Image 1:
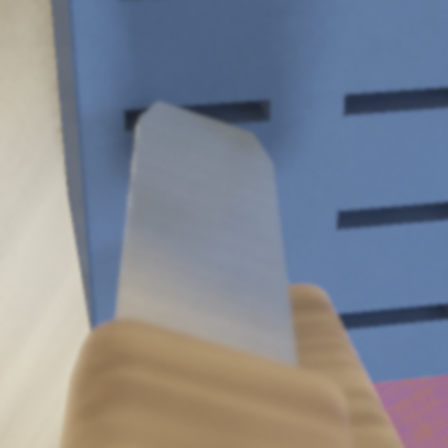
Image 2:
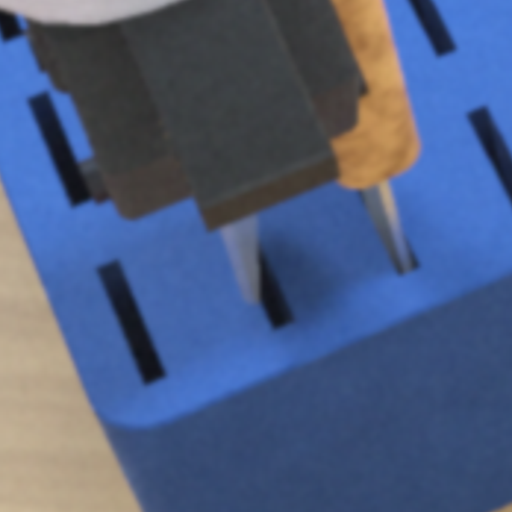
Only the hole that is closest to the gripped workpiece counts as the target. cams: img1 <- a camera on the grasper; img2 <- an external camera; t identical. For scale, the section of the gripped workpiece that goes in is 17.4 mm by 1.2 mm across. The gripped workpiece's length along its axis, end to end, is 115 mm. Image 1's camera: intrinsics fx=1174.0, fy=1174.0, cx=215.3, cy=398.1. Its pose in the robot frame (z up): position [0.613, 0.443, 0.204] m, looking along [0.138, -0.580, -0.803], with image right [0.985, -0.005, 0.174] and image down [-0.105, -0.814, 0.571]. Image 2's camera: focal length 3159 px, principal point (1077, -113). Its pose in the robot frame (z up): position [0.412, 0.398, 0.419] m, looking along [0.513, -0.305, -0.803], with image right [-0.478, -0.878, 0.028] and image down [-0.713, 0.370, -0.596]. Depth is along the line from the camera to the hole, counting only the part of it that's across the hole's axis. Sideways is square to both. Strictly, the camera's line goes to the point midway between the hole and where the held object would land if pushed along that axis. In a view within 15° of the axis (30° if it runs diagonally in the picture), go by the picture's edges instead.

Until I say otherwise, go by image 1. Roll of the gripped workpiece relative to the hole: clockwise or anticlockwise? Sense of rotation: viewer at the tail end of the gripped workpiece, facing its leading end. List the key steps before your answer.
Across its leading end, its midline runs from (157, 103) to (252, 135)
Matched to the hole, that would run from (154, 119) to (255, 118)
So it's rolled about 20° clockwise
Answer: clockwise

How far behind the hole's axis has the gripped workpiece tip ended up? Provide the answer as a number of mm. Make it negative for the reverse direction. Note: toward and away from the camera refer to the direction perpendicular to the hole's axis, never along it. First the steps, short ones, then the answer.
Image 1: leading end at (205, 119), hole at (198, 115)
Image 2: leading end at (255, 258), hole at (258, 267)
Let g be the gap along the axis, d the offset away from image 1's camera, and s the offset to the right in image 1
s ≈ 0.7 mm
In image 1 it looks 0.8 mm out along the axis: 0.4 g + 0.92 d = 0.8
In image 2 it looks 0.1 mm across the axis (right is positive): 0.91 d - 0.42 s = 0.1
Solving: g = 1.0 mm, d = 0.4 mm
Answer: 0.4

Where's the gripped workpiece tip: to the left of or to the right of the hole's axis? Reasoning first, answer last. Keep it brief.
Leading end at (205, 119), hole at (198, 115)
Gap along the axis ≈ 1.1 mm
Pushed straight in, it lands at (203, 116)
Its miss has a component of 5.0 px to the right
Scale that way ≈ 7.74 px/mm
Offset = 5.0 / 7.74 = 0.6 mm
Answer: right

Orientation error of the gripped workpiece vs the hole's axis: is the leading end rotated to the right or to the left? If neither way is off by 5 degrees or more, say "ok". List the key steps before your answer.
Leading end at (205, 119)
50 mm back along its center line: (207, 327)
If it were straight, that would be at (292, 319)
The difference has a component of 81.0 px to the left
At about 10.59 px/mm, that's 81.0 / 10.59 = 7.6 mm
Its tail end leans asin(7.6 / 50) = 9° that way, so its leading end points to the right
Answer: right
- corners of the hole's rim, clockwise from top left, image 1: (123, 109), (270, 99), (270, 121), (124, 132)
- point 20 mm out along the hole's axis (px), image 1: (225, 180)
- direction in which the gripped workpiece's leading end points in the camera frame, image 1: [-0.01, -0.58, 0.81]
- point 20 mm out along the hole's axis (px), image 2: (229, 186)
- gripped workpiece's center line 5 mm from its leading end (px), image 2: (251, 243)
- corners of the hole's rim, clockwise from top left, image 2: (221, 215), (244, 205), (295, 321), (273, 331)
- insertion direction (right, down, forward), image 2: [-0.03, 0.60, 0.80]
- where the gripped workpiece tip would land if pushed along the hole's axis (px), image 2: (257, 262)
